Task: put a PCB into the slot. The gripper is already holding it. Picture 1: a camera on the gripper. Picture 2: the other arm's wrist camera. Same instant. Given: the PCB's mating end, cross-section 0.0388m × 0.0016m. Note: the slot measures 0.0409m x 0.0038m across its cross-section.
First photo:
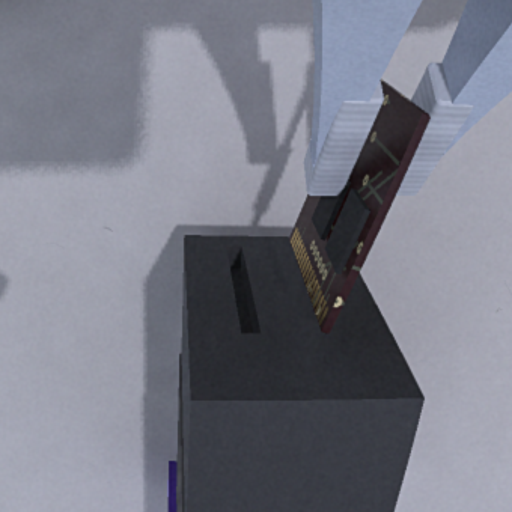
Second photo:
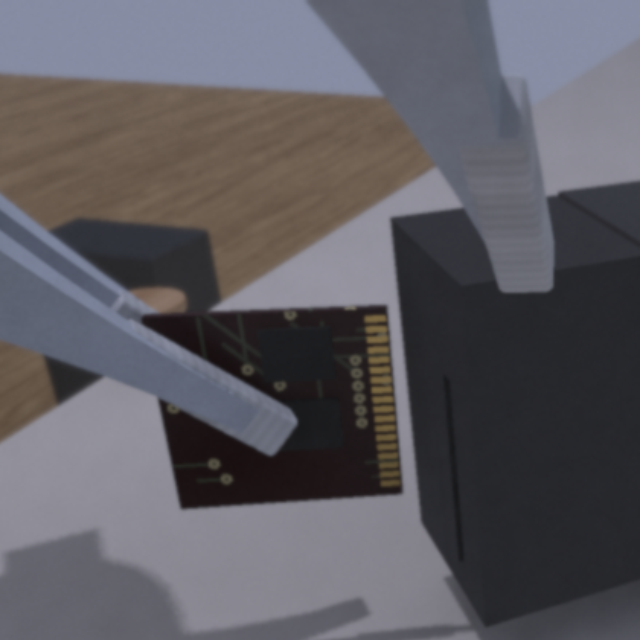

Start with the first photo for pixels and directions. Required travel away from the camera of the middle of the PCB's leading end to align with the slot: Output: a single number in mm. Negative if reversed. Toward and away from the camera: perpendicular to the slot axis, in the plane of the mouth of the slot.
9
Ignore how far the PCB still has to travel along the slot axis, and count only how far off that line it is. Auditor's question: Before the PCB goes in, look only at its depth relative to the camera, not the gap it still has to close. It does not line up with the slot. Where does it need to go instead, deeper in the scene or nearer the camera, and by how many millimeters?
Deeper in the scene, 9 mm
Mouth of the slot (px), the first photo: (241, 284)
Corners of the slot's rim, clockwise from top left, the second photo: (443, 372), (450, 381), (465, 571), (458, 561)
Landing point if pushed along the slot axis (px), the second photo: (430, 396)
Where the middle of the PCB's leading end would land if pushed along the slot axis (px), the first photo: (303, 311)
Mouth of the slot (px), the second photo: (454, 476)
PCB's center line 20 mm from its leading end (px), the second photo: (283, 409)
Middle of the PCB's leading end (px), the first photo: (306, 281)
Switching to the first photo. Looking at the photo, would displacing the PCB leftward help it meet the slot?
Yes
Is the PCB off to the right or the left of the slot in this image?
The right
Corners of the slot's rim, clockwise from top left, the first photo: (226, 246), (241, 246), (261, 333), (241, 333)
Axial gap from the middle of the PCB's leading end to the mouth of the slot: 7 mm
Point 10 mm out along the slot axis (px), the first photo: (244, 241)
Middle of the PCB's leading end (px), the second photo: (395, 403)
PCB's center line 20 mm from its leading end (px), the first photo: (347, 190)
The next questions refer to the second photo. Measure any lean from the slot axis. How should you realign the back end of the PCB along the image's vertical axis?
Tilt it down
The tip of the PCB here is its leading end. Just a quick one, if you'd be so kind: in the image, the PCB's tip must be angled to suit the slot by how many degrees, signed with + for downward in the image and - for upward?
-10°
